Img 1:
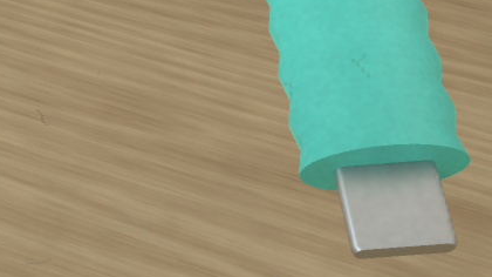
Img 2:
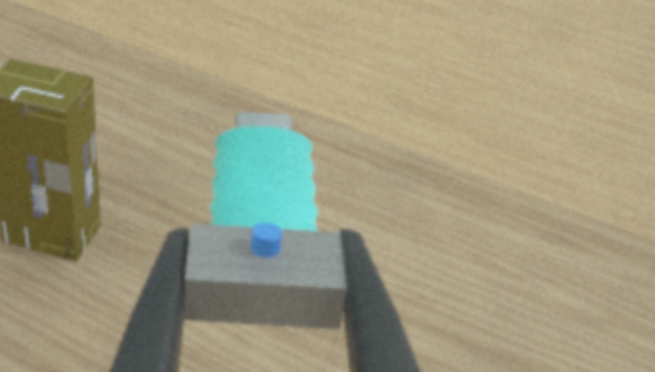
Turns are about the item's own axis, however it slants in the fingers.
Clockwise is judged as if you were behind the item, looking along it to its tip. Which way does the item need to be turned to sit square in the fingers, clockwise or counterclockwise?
counterclockwise
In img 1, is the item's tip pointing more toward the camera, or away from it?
toward
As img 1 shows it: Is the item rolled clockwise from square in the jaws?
no
